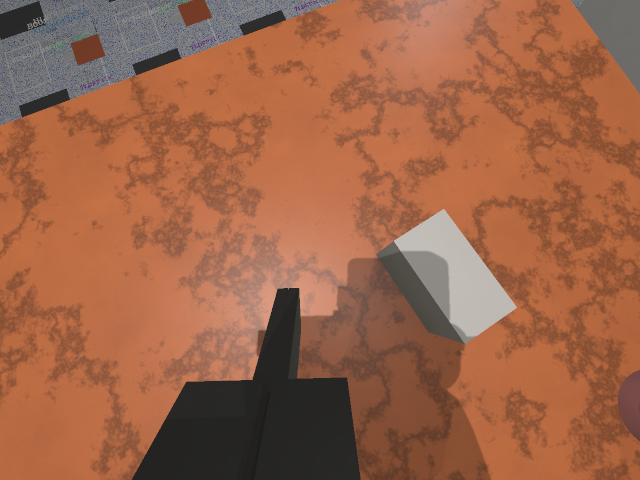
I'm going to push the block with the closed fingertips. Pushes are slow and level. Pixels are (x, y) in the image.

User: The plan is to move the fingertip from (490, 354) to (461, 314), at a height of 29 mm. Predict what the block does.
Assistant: It slides along with almost no turn.
